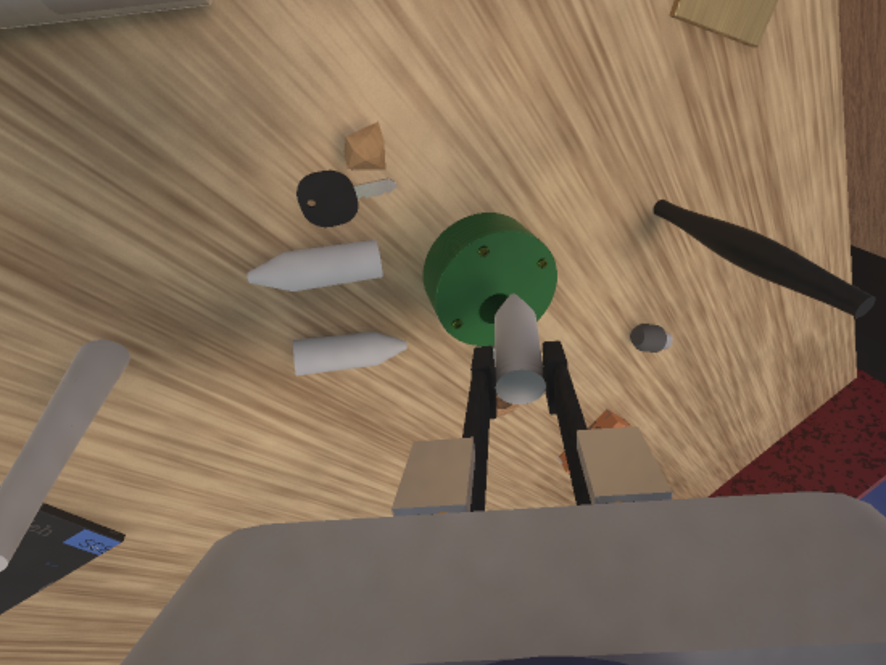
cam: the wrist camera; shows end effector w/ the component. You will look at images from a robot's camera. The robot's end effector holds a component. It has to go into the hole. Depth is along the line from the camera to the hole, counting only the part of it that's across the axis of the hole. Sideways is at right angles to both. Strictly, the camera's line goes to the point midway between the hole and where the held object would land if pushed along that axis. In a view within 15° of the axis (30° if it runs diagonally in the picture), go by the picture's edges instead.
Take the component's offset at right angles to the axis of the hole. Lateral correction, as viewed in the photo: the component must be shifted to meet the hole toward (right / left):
Left

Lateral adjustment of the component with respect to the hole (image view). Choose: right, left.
Left

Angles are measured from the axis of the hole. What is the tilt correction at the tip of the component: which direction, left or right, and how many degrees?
Left, 19.4°

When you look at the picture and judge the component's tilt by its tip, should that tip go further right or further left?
The tip should go further left.

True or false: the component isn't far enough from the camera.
True
